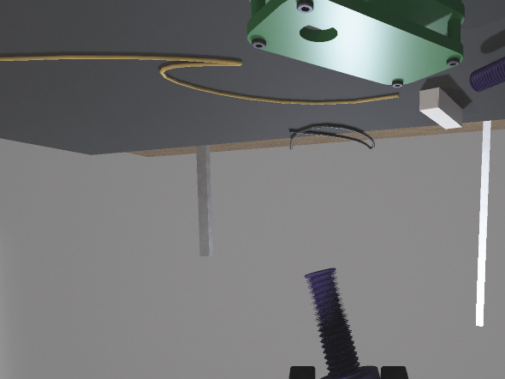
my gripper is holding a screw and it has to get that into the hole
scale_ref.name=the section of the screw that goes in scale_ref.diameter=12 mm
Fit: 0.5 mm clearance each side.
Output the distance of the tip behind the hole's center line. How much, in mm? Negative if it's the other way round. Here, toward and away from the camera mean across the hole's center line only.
-3
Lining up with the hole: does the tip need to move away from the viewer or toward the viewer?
Away
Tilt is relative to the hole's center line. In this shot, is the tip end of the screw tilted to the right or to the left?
It's tilted to the left.
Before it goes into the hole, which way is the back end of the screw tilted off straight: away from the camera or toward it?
The back end is tilted 10° toward the camera.
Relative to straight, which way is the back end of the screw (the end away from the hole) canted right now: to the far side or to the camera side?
Camera side
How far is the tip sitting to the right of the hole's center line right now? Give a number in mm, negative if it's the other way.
0
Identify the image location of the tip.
[319, 271]
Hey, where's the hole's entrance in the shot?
[318, 33]
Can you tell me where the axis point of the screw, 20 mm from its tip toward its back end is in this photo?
[333, 327]
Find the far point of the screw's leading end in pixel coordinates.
[320, 272]
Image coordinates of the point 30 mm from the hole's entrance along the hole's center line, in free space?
[318, 125]
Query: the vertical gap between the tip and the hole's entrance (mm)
81
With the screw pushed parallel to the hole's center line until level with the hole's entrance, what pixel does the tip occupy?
[318, 28]
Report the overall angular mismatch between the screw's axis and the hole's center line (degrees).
17
